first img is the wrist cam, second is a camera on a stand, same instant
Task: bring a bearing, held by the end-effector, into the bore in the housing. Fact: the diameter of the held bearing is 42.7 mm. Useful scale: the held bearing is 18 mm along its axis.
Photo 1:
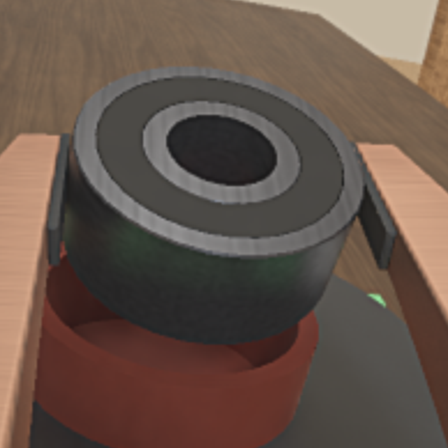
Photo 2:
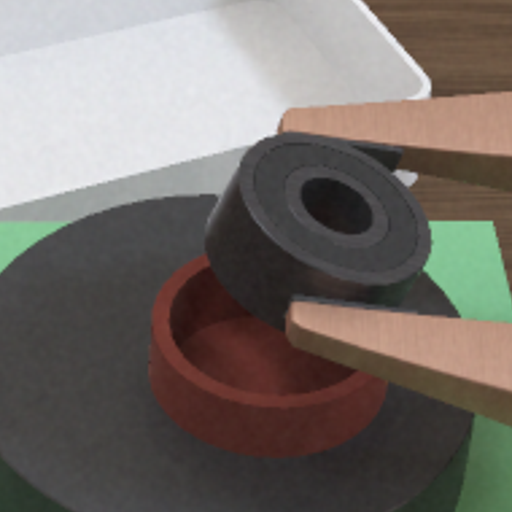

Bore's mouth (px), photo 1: (173,299)
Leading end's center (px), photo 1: (198,237)
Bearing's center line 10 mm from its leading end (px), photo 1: (211,189)
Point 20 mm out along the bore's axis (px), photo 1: (196,191)
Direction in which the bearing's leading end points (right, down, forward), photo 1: [-0.17, 0.78, 0.60]
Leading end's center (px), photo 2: (300,267)
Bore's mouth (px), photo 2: (273,322)
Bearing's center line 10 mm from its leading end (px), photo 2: (320,233)
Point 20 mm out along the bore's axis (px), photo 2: (281,249)
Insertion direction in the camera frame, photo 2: [-0.13, 0.80, 0.58]
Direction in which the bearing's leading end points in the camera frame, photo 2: [-0.44, 0.73, 0.52]
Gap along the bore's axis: 14 mm
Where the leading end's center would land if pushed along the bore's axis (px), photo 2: (295,319)
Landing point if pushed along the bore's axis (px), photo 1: (181,313)
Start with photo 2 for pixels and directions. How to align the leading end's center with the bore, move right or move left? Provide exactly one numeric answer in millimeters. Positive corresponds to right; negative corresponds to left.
-4
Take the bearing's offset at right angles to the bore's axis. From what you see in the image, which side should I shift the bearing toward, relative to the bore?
The left
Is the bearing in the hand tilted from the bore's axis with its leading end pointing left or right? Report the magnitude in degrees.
19° left
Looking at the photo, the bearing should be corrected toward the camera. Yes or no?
Yes
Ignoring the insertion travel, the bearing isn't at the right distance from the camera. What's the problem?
It's too far from the camera.
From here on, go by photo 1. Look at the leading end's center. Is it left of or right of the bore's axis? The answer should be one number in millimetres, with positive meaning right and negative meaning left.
2
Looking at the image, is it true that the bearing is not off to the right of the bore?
No
